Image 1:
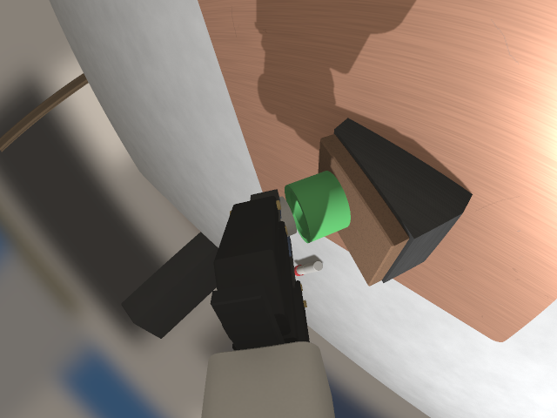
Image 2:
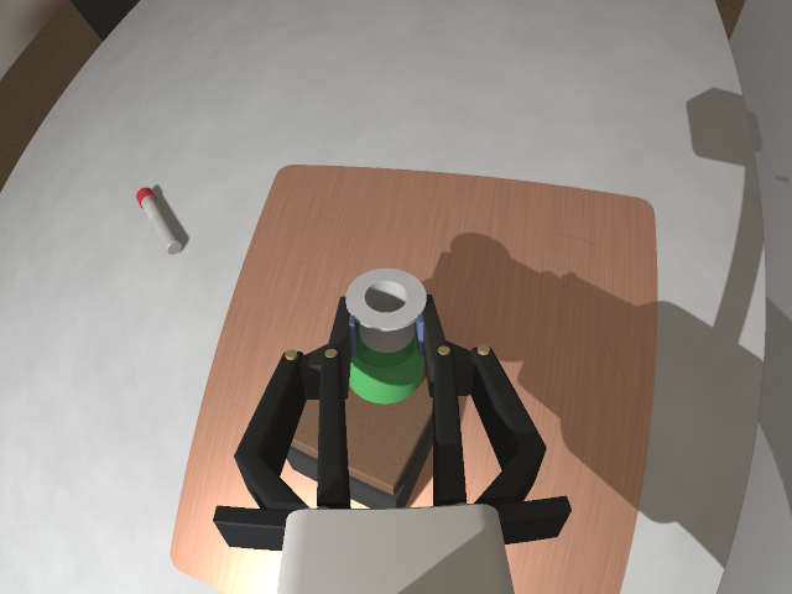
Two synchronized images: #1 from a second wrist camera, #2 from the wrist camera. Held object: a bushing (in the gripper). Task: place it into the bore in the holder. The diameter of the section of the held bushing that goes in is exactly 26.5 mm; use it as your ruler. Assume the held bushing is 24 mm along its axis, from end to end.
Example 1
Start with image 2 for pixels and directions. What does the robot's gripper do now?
Move the bushing 2 mm left. Then slide it straight in.
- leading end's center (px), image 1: [288, 214]
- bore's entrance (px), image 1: [296, 214]
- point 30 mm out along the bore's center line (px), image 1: [254, 230]
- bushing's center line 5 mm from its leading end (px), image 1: [281, 217]
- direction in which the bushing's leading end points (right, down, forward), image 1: [0.92, -0.35, 0.17]
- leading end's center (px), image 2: [386, 330]
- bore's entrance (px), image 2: [383, 337]
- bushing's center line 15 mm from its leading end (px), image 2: [386, 310]
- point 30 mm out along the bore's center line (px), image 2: [381, 296]
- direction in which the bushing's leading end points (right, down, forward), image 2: [0.00, 0.67, 0.74]
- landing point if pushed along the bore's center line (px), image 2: [387, 337]
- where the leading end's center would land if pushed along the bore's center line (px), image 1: [296, 211]
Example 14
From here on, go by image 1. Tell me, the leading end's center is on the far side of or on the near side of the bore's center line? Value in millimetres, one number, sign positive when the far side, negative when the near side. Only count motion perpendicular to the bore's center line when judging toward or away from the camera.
-1
